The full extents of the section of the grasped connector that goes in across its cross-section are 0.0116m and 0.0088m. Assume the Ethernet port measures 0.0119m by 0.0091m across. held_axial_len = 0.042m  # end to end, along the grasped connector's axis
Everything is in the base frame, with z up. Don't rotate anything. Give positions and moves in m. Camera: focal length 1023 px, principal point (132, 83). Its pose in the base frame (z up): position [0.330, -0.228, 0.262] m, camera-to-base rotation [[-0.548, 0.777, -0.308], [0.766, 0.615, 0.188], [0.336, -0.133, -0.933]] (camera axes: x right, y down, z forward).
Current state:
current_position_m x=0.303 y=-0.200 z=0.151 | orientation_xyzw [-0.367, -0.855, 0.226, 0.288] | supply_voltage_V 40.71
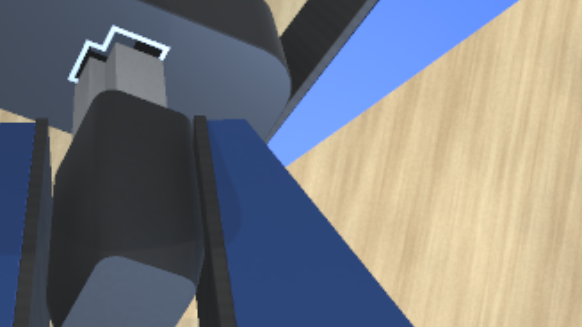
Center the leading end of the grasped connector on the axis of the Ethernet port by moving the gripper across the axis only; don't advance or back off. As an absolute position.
x=0.303 y=-0.200 z=0.151
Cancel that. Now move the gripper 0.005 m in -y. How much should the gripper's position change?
x=0.000 y=-0.005 z=0.000
